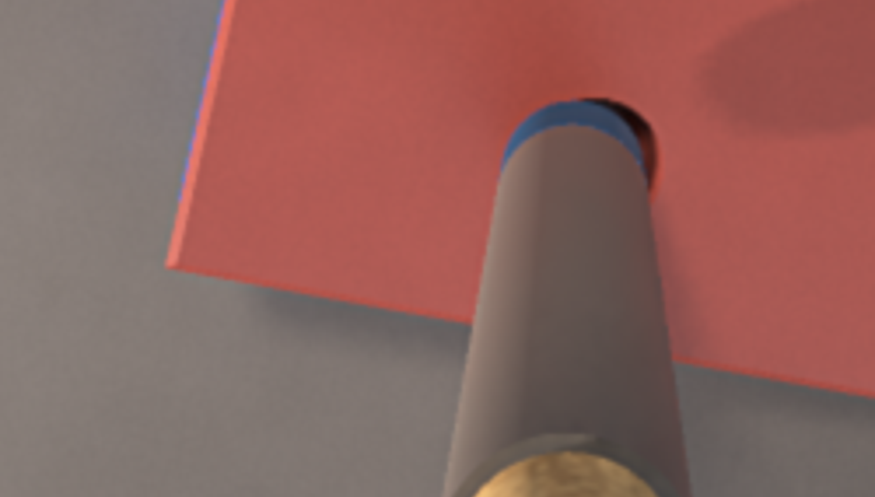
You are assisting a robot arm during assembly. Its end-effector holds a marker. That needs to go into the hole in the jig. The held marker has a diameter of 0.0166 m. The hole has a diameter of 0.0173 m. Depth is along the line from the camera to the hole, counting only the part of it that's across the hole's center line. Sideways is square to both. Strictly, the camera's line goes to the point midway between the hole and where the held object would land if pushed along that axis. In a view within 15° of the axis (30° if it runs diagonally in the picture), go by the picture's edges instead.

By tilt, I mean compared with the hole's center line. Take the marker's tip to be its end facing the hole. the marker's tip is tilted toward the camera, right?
no
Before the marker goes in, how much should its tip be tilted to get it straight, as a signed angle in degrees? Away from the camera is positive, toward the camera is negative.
-7°
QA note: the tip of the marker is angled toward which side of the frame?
Right
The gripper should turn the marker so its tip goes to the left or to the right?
So the tip goes to the left.
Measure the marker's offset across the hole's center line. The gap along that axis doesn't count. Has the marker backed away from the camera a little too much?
No
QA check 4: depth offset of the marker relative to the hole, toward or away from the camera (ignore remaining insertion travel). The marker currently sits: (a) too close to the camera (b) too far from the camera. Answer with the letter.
a
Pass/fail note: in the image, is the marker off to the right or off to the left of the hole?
Off to the left
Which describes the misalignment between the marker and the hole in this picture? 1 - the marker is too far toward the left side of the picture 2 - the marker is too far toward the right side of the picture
1
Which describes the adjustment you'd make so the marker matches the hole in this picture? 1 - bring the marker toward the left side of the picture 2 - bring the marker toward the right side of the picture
2
